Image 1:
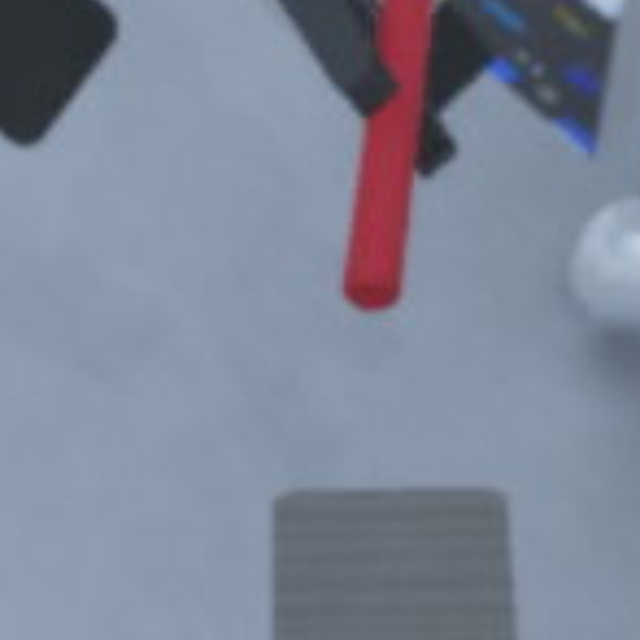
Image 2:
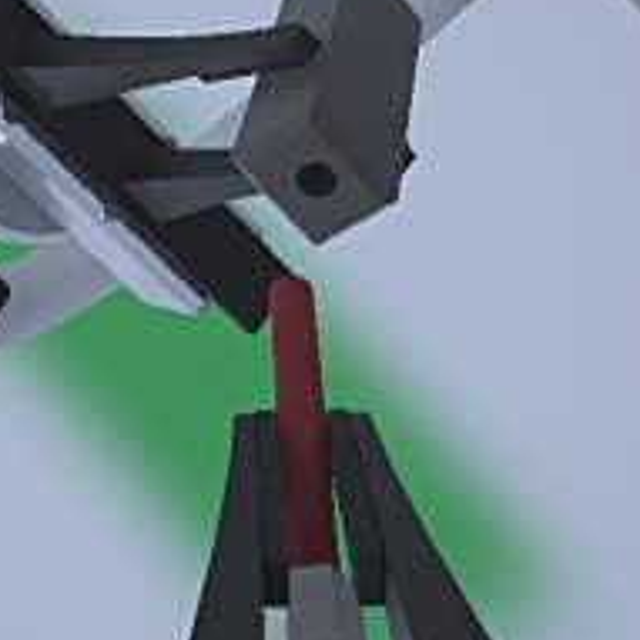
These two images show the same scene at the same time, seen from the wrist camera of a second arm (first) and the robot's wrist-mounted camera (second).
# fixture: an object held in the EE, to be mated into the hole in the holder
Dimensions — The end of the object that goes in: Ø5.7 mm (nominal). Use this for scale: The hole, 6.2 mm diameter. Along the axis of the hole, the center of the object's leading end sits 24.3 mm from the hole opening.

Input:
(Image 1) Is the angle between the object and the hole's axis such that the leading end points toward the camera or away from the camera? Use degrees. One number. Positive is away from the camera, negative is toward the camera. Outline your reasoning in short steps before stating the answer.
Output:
Leading end at (370, 297)
30 mm back along its center line: (396, 85)
If it were straight, that would be at (362, 52)
The difference has a component of 30.9 px away from the camera
At about 6.72 px/mm, that's 30.9 / 6.72 = 4.6 mm
Its back end leans asin(4.6 / 30) = 9° that way, so its leading end points toward the camera
So: -9
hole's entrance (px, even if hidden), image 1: (380, 526)
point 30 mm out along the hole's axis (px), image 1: (370, 248)
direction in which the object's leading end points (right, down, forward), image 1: [-0.12, 0.85, -0.52]
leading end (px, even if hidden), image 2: (291, 288)
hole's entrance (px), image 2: (316, 180)
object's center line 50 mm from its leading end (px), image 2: (316, 625)
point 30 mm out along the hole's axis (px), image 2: (285, 317)
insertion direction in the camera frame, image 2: [0.20, -0.65, 0.74]
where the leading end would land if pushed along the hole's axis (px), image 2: (315, 180)
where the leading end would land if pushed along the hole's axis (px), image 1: (379, 526)
